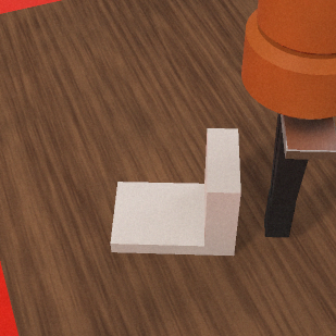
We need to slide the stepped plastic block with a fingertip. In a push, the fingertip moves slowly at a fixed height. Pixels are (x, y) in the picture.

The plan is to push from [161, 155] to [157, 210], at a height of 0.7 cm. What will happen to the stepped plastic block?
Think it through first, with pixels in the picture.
In the picture, it goes mostly down.
The center of mass is at [200, 201]. Projected to the push's height, it's at [199, 215].
The push's line passes left of the center of mass.
Pushing down, left of the center of mass, turns it counterclockwise.
Answer: It slides, and turns counterclockwise by about 30° (seen from above).
